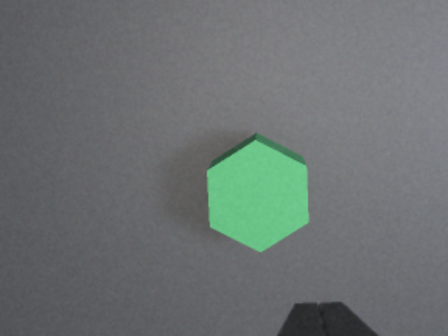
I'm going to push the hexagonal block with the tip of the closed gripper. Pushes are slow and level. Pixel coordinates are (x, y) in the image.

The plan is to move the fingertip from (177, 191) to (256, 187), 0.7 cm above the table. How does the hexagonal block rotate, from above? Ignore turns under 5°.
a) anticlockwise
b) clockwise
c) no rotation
c
